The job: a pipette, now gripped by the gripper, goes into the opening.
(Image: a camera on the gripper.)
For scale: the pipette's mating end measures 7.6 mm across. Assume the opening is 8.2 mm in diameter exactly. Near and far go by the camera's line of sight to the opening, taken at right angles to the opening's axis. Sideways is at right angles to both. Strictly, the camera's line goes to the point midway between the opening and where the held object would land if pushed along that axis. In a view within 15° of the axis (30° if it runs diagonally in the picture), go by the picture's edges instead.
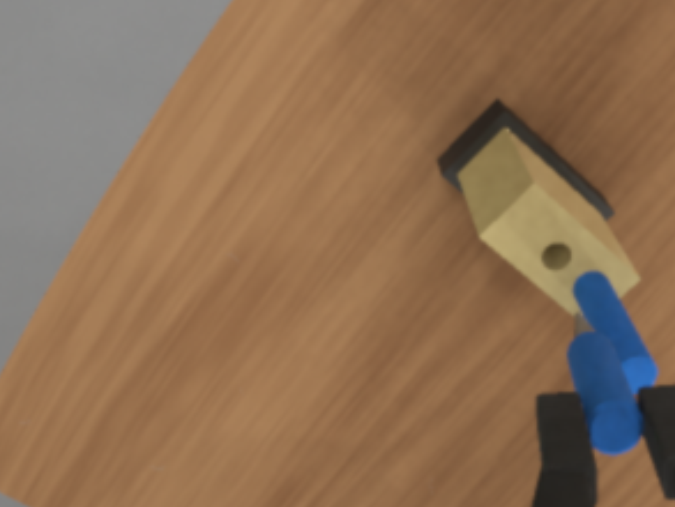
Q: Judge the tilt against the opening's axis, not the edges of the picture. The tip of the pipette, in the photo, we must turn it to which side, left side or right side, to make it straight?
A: left
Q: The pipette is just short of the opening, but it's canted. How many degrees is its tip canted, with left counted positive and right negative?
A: -2°
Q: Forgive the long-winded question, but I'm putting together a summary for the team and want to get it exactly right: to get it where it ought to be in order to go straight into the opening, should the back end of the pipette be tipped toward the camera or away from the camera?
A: Away
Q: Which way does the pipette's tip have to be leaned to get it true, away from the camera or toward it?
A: Toward
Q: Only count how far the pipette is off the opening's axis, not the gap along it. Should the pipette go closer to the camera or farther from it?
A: Closer
